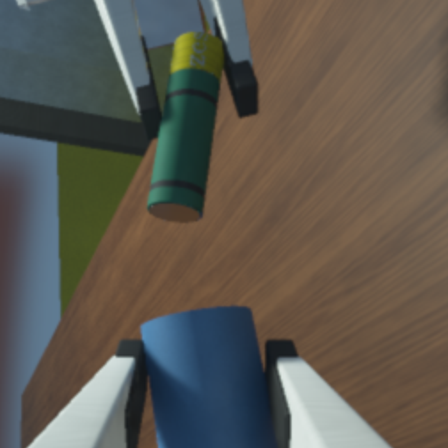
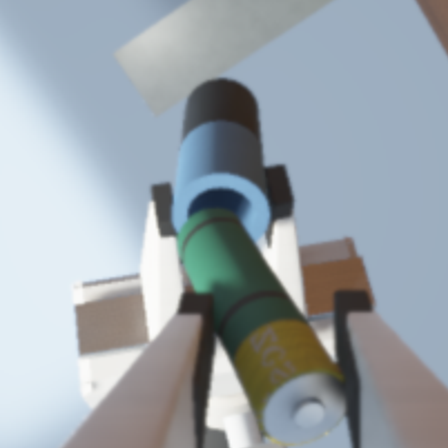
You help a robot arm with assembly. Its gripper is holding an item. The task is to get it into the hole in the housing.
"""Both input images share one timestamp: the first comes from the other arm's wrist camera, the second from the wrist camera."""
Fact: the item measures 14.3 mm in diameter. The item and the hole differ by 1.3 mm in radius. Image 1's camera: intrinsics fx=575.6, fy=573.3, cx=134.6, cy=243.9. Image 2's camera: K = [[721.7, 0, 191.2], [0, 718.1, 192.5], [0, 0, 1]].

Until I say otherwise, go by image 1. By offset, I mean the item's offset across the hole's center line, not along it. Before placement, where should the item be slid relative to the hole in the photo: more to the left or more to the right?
It should be slid more to the right.

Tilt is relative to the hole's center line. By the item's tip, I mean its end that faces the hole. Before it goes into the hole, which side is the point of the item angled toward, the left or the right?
It's angled toward the left.

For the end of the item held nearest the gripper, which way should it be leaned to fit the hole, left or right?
left

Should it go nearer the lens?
Yes
